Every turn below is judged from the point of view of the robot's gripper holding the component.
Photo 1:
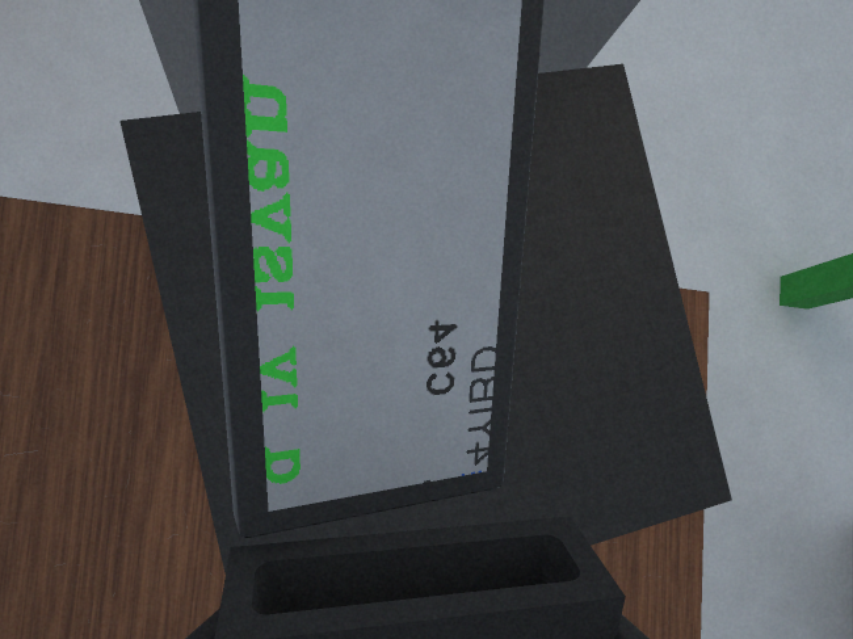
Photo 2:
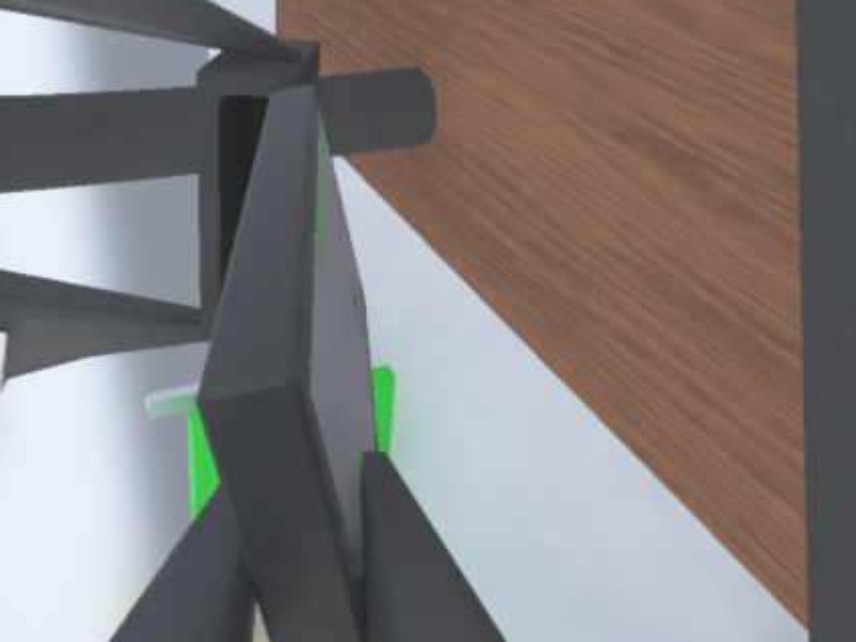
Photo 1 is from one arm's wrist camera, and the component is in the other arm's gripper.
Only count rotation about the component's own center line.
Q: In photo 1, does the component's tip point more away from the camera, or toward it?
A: away
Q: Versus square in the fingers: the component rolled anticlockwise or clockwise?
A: anticlockwise
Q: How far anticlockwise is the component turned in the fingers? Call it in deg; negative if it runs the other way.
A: 14
